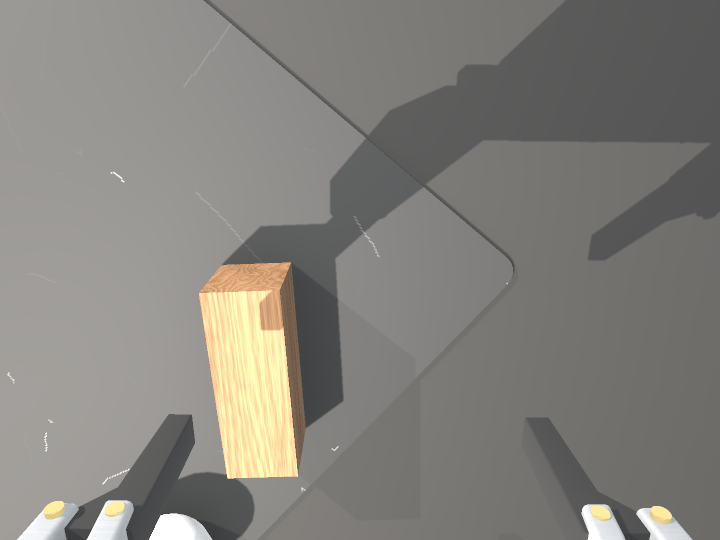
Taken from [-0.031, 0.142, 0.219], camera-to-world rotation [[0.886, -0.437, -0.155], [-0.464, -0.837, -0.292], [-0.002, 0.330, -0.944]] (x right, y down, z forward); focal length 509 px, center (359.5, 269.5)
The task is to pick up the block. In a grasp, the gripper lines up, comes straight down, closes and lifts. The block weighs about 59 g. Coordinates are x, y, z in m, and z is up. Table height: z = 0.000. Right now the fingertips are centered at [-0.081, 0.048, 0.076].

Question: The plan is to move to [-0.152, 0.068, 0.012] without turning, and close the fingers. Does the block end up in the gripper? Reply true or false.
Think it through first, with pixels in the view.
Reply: Open fingertips: [85, 368] and [322, 370]
Their height above the table: 0.012 m
Way in: clear.
The fingers overlap it by 0.023 m from their tips.
Width at the pads: 0.031 m
Once gripped, the pads press on it head-on.
Weight: about 59 g
Center of mass: [259, 369], 0.003 m horizontally from the middle of where it's gripped
The pads can hold that.
Answer: true
